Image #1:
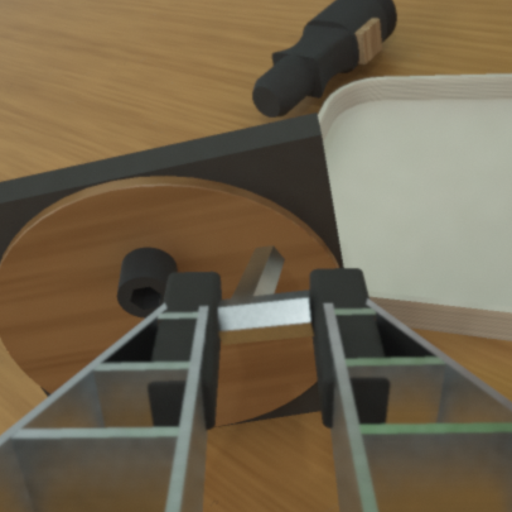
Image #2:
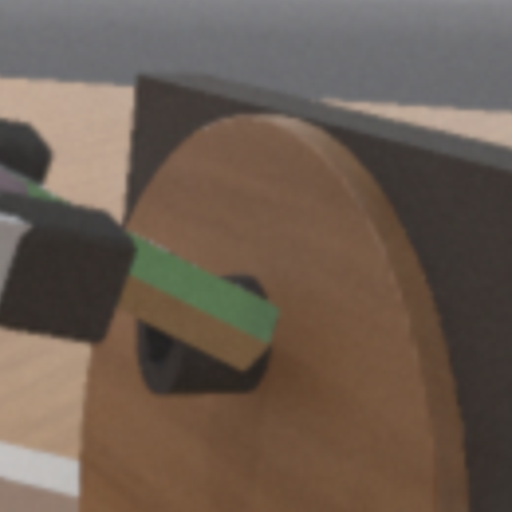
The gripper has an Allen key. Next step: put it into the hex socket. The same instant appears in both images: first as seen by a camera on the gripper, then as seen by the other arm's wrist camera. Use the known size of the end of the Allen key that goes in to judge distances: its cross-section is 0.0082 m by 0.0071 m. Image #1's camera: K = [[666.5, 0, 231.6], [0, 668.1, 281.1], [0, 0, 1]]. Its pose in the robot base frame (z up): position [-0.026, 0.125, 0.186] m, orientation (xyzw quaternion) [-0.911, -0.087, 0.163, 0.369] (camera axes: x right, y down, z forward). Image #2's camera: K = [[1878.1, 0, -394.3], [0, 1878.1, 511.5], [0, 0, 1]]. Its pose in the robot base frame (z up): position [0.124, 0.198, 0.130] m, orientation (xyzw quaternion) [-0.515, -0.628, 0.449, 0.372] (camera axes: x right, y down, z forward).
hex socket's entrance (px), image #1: (146, 298)
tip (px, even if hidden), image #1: (267, 260)
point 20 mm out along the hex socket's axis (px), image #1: (139, 362)
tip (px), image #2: (258, 337)
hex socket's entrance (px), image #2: (158, 336)
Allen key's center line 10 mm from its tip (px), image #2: (175, 295)
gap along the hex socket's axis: 2.9 mm
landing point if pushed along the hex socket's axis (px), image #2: (285, 336)
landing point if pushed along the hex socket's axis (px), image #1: (266, 252)
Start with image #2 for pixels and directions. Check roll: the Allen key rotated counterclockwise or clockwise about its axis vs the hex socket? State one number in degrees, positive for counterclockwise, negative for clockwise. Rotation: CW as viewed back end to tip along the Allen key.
-1
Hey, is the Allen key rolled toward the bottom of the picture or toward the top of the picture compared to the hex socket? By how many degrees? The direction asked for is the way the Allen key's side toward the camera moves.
down, 1°
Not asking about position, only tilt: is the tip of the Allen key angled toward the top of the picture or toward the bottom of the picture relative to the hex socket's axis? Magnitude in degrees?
down, 26°
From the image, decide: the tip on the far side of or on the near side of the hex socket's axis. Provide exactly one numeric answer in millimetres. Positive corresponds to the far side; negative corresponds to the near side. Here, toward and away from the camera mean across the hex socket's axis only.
-32.3
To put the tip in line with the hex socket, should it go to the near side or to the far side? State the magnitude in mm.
far side, 32.3 mm
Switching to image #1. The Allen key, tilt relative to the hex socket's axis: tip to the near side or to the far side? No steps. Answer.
far side
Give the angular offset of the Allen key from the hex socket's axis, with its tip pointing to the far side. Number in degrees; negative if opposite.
24
